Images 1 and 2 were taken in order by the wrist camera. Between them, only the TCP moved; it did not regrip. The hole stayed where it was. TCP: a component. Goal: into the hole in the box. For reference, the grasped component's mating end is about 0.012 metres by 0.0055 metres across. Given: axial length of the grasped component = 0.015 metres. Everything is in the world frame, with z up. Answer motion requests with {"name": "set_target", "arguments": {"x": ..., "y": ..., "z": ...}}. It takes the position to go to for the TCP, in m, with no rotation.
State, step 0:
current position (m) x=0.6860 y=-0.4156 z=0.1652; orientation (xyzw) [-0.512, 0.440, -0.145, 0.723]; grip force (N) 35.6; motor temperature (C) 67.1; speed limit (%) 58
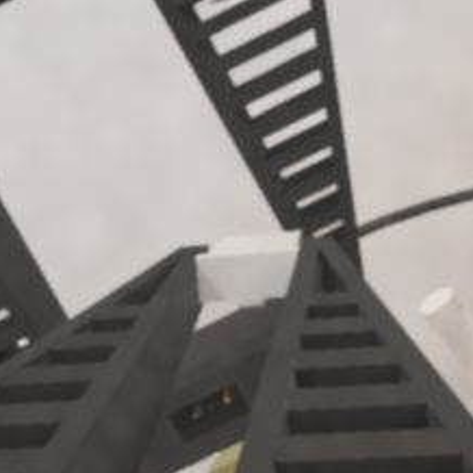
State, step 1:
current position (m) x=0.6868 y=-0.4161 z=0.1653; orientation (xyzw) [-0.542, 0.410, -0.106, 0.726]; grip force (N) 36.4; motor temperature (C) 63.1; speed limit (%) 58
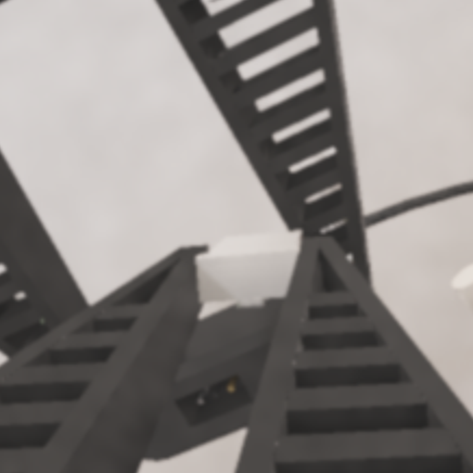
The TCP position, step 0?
x=0.6860 y=-0.4156 z=0.1652

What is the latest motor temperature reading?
63.1 C
